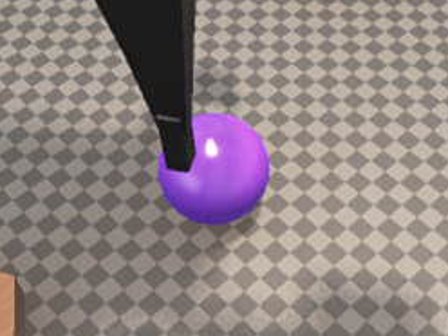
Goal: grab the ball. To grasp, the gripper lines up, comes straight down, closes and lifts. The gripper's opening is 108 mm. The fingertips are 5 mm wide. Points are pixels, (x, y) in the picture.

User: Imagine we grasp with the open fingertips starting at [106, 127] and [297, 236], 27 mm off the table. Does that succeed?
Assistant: Yes
